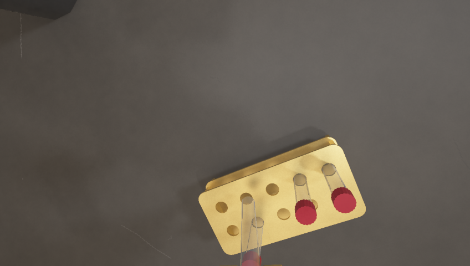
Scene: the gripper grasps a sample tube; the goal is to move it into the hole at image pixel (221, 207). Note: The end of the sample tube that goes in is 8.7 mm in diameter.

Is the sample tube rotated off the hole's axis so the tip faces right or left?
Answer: left

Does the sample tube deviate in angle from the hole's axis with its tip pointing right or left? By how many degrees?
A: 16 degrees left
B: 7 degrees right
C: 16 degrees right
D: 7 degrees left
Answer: D

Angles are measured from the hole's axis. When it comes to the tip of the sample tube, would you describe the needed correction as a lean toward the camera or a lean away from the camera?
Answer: Toward

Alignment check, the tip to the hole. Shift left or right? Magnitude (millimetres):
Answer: left, 16.2 mm

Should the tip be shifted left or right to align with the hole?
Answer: left

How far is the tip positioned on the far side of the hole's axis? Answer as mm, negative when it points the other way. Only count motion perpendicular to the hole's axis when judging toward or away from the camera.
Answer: -19.9

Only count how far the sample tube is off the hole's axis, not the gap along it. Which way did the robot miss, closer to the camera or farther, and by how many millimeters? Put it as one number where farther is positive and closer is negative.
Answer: -19.9 mm

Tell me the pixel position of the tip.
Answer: [248, 201]

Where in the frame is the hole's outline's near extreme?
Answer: [223, 202]

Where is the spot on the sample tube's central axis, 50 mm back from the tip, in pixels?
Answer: [249, 250]

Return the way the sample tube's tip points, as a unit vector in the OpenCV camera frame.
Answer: [0.04, -0.22, 0.98]

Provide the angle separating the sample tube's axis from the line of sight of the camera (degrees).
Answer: 27 degrees

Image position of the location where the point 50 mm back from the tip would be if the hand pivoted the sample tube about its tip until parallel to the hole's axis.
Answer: [236, 250]

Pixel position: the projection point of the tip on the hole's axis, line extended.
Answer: [216, 218]

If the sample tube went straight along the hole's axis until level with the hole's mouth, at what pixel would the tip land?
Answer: [250, 191]

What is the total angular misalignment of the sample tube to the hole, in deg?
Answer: 8 degrees
